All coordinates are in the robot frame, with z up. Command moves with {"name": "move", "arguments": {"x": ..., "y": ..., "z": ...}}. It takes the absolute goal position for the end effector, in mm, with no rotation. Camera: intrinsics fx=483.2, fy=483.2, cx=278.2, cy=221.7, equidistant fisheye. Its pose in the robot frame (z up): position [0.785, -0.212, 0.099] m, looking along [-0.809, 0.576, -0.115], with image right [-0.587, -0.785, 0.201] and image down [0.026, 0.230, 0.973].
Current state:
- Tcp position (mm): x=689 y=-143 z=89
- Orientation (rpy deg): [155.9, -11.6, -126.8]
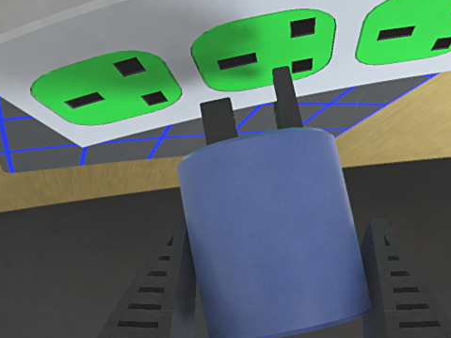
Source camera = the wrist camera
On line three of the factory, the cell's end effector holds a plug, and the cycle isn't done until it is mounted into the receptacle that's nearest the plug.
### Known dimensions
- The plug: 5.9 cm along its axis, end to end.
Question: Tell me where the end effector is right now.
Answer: x=689 y=-143 z=89

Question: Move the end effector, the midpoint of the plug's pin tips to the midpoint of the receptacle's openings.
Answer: {"name": "move", "arguments": {"x": 688, "y": -151, "z": 81}}

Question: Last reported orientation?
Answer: [155.9, -11.6, -126.8]

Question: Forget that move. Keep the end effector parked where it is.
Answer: {"name": "move", "arguments": {"x": 689, "y": -143, "z": 89}}
